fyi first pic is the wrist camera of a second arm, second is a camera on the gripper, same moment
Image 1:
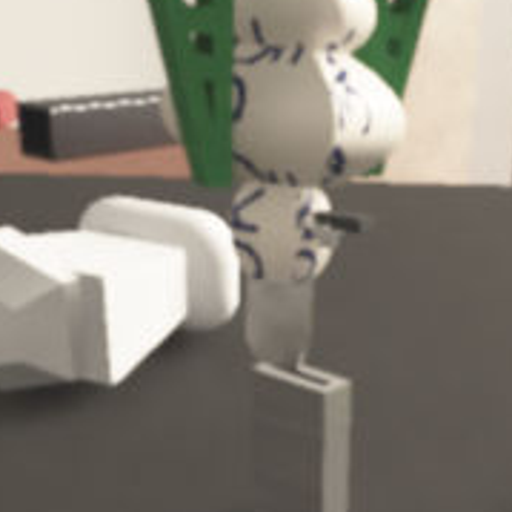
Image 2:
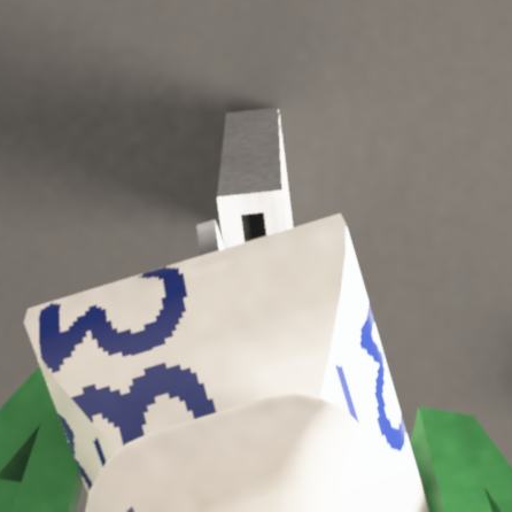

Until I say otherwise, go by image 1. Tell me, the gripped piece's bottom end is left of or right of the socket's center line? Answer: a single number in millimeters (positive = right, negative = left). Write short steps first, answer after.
Tip at [277, 366], socket at [301, 374]
Gap along the axis ≈ 1.7 mm
Pushed straight in, it lands at [277, 377]
Its miss has a component of 24.1 px left
Scale that way ≈ 6.86 px/mm
Offset = 24.1 / 6.86 = 3.5 mm
Answer: -3.5
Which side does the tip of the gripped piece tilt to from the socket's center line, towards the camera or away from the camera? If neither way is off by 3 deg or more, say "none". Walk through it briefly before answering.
If it were straight, the gripped piece would be seen about 70° from end-on
It's seen about 75° from end-on
Its tail end leans 75 - 70 = 5° away from the camera, so its tip points towards the camera
Answer: Towards
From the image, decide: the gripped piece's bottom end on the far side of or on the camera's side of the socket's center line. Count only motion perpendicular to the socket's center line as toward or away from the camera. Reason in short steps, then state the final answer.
Image 1: tip at [277, 366], socket at [301, 374]
Image 2: tip at [220, 259], socket at [259, 267]
Let g be the gap along the axis, d the offset away from image 1's camera, and s the offset to the right in image 1
s ≈ -3.5 mm
In image 1 it looks 1.2 mm out along the axis: 0.93 g + 0.36 d = 1.2
In image 2 it looks -0.6 mm out along the axis: 0.42 g - 0.69 d + 0.6 s = -0.6
Solving: g = 1.7 mm, d = -1.1 mm
Answer: Camera's side
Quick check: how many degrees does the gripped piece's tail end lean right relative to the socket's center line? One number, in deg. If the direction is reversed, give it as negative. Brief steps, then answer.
Tip at [277, 366]
30 mm back along its center line: [284, 148]
If it were straight, that would be at [277, 150]
The difference has a component of 6.7 px right
At about 7.56 px/mm, that's 6.7 / 7.56 = 0.9 mm
Its tail end leans asin(0.9 / 30) = 2° that way, so its tip points left
Answer: +2
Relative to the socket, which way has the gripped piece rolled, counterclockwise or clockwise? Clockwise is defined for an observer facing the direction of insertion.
Counterclockwise
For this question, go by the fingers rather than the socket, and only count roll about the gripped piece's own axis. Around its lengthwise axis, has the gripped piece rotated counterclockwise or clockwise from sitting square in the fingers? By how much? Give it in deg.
Counterclockwise, 25 deg
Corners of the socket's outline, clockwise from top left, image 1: [270, 367], [279, 364], [333, 382], [323, 386]
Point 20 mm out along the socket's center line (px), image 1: [302, 238]
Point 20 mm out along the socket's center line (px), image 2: [258, 382]
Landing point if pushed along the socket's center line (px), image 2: [221, 252]
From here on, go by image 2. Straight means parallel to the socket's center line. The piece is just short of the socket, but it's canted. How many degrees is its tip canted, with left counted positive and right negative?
+5°
